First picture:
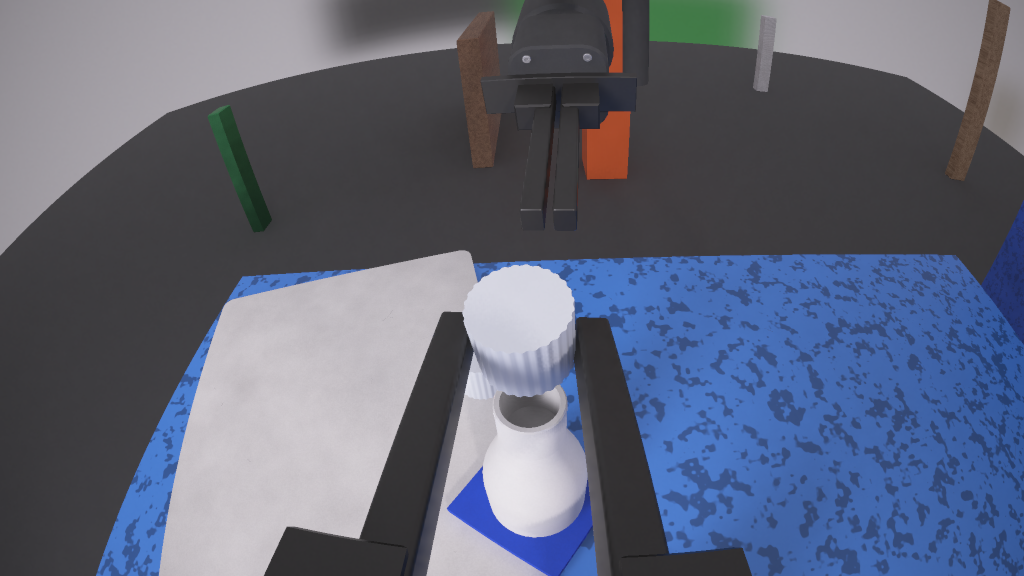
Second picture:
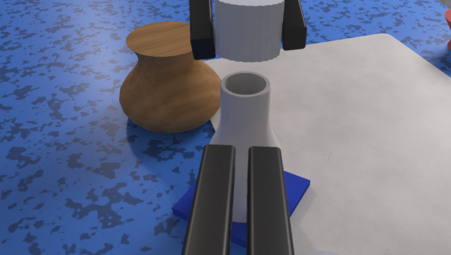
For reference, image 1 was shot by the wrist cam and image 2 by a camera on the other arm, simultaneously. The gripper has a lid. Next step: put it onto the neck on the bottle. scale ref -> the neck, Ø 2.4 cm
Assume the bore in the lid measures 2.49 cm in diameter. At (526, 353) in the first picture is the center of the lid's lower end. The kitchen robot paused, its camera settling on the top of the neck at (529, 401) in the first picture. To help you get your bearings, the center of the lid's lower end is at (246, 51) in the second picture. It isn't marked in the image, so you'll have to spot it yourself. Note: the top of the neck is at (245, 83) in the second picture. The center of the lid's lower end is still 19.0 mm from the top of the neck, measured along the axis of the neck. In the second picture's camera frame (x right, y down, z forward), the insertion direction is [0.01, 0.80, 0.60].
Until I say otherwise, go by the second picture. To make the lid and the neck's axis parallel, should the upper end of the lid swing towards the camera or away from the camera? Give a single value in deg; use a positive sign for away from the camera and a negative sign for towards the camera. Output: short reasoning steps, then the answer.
Lower end at (246, 51)
20 mm back along its center line: (249, 4)
If it were straight, that would be at (247, 6)
The difference has a component of 2.8 px away from the camera
At about 0.93 px/mm, that's 2.8 / 0.93 = 3.0 mm
Its upper end leans asin(3.0 / 20) = 9° that way, so its lower end points towards the camera
So: -9
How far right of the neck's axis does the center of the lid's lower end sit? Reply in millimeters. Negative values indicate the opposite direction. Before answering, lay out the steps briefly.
Lower end at (246, 51), neck at (245, 83)
Gap along the axis ≈ 19.0 mm
Pushed straight on, it lands at (246, 88)
Its miss has a component of 0.8 px right
Scale that way ≈ 2.15 px/mm
Offset = 0.8 / 2.15 = 0.4 mm
So: 0.4
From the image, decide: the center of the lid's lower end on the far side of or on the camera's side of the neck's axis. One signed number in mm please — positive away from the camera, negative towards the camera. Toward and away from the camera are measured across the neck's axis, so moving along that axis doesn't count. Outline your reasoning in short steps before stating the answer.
The second picture: lower end at (246, 51), neck at (245, 83)
The first picture: lower end at (526, 353), neck at (529, 401)
Let g be the gap along the axis, d the offset away from the second picture's camera, and s the offset to the right in the second picture
s ≈ 0.4 mm
In the second picture it looks 14.1 mm out along the axis: 0.85 g + 0.52 d = 14.1
In the first picture it looks 14.1 mm out along the axis: 0.57 g - 0.81 d + 0.14 s = 14.1
Solving: g = 19.0 mm, d = -4.0 mm
So: -4.0
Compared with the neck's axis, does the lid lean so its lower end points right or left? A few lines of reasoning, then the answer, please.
Lower end at (246, 51)
20 mm back along its center line: (249, 4)
If it were straight, that would be at (247, 6)
The difference has a component of 1.4 px right
At about 2.44 px/mm, that's 1.4 / 2.44 = 0.6 mm
Its upper end leans asin(0.6 / 20) = 2° that way, so its lower end points left
So: left
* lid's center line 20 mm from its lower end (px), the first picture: (519, 312)
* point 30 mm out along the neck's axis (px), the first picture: (524, 338)
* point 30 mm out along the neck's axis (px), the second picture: (246, 23)
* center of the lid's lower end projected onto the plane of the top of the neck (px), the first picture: (529, 391)
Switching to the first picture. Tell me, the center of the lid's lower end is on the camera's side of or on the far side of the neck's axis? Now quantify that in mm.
far side, 4.0 mm
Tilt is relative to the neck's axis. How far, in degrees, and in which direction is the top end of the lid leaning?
3° to the left
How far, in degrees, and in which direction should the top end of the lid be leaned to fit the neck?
3° to the right
